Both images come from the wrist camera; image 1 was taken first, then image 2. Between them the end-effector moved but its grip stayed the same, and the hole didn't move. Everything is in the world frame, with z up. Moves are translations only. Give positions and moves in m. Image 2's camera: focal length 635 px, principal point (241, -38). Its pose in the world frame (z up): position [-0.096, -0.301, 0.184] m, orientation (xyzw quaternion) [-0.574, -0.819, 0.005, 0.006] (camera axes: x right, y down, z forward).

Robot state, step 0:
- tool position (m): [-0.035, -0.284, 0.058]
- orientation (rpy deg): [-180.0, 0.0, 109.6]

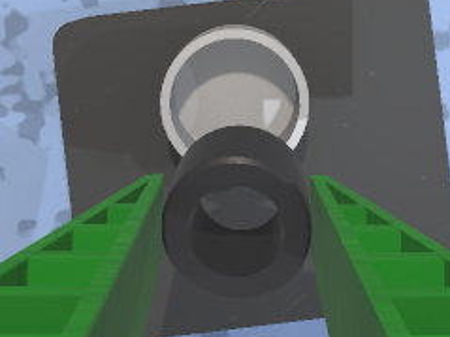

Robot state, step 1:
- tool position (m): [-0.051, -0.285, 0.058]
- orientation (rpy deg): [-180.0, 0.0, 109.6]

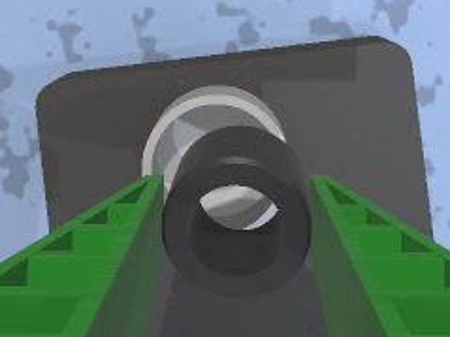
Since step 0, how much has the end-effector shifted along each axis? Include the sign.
[-0.016, -0.001, 0.000]
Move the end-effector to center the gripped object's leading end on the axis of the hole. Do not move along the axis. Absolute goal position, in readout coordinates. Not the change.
[-0.049, -0.290, 0.058]
